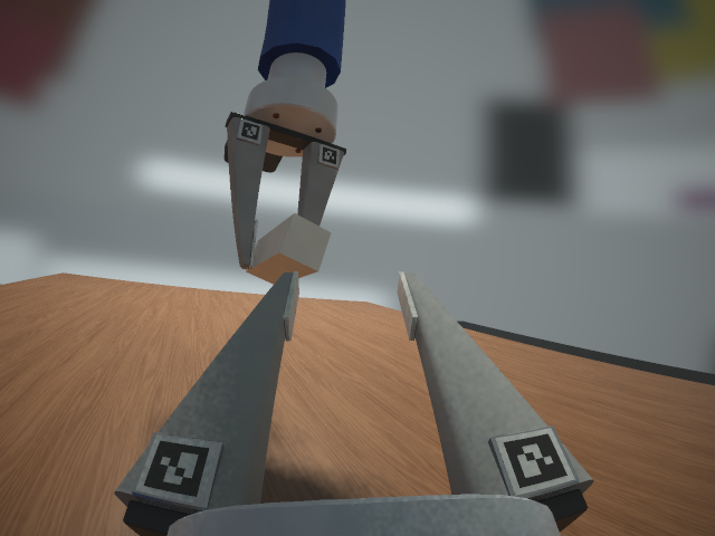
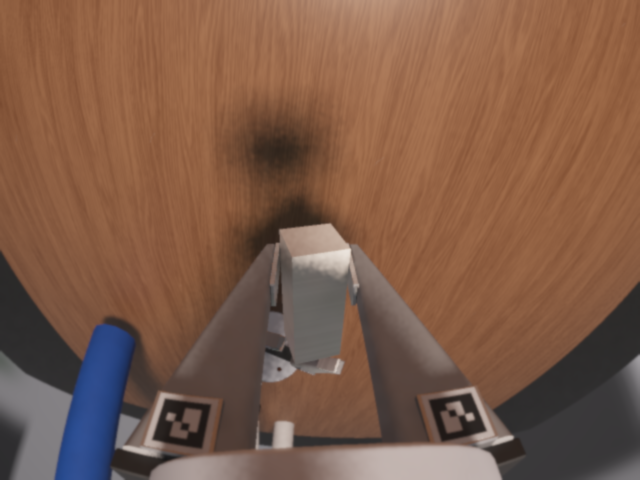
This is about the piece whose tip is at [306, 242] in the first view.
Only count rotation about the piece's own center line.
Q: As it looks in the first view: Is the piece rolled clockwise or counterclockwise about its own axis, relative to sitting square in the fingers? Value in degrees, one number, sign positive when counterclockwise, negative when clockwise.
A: -15
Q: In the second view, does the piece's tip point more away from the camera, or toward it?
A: away
